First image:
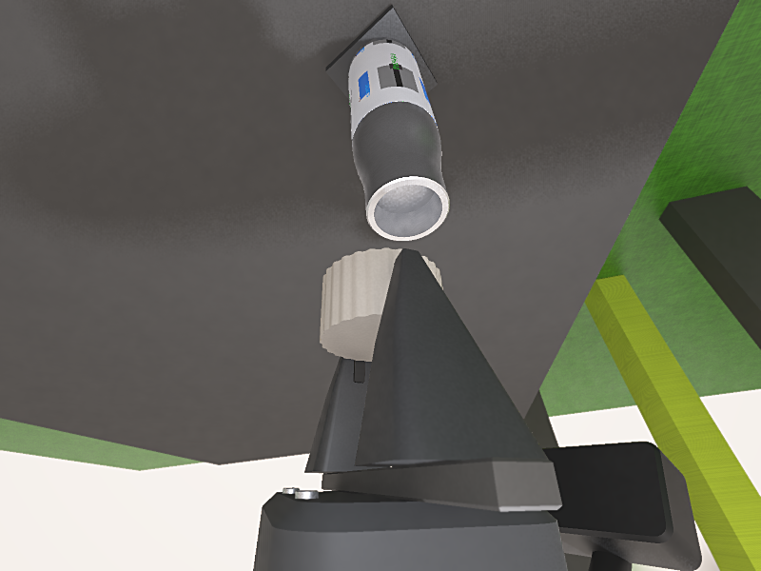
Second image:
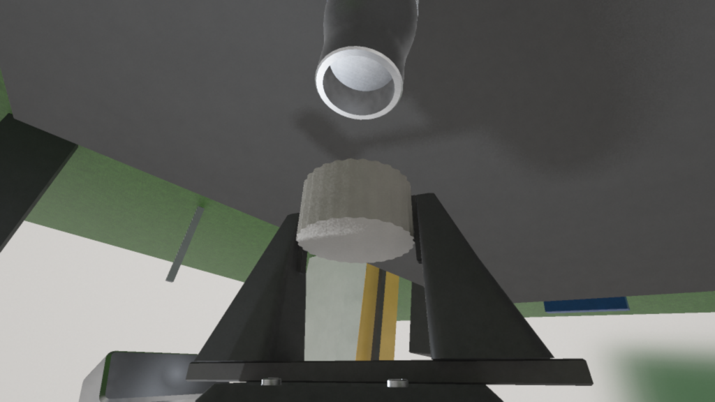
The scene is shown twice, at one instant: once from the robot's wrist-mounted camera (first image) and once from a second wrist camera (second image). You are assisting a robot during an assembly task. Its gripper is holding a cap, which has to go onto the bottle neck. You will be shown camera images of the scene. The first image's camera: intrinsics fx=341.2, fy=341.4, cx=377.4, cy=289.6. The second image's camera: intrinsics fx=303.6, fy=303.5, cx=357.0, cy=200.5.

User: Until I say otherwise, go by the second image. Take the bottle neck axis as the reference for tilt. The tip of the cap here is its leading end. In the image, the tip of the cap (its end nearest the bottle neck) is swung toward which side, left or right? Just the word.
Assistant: left

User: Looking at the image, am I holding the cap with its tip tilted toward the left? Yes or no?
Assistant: Yes

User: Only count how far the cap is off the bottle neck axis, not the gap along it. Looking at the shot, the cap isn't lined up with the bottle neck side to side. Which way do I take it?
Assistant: Left

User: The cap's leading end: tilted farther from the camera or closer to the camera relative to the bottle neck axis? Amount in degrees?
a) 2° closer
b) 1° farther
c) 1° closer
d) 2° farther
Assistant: d

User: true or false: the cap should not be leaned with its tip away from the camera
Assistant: true

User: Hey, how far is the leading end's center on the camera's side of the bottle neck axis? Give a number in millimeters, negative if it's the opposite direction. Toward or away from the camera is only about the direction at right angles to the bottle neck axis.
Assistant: -15

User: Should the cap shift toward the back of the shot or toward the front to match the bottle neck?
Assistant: Toward the front
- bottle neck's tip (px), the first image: [408, 213]
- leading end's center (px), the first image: [381, 283]
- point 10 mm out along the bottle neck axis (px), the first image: [411, 228]
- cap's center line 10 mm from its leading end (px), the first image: [382, 307]
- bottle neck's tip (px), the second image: [358, 88]
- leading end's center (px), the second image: [357, 191]
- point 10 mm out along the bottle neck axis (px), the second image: [355, 104]
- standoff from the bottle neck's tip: 43 mm
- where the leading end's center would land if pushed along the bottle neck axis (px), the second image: [368, 116]
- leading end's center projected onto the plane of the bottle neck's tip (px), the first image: [373, 206]

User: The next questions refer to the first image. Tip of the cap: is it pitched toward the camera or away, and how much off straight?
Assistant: Toward, 5°

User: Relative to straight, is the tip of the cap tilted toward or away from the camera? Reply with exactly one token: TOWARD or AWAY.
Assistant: TOWARD
